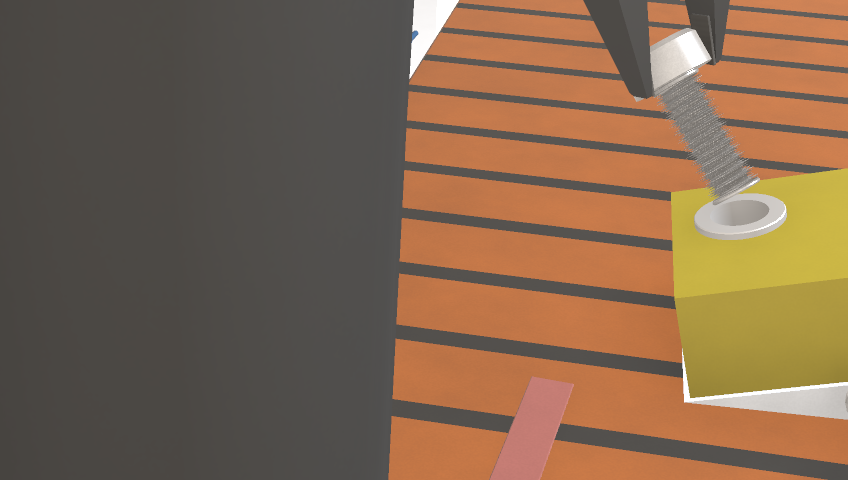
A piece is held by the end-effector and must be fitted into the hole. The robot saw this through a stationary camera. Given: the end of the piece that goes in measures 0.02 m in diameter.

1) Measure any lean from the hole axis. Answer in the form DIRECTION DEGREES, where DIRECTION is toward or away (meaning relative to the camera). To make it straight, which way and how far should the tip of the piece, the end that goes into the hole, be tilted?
away 22
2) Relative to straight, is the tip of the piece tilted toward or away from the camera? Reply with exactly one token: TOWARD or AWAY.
TOWARD
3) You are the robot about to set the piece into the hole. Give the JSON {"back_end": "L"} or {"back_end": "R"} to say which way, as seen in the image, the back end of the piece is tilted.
{"back_end": "L"}
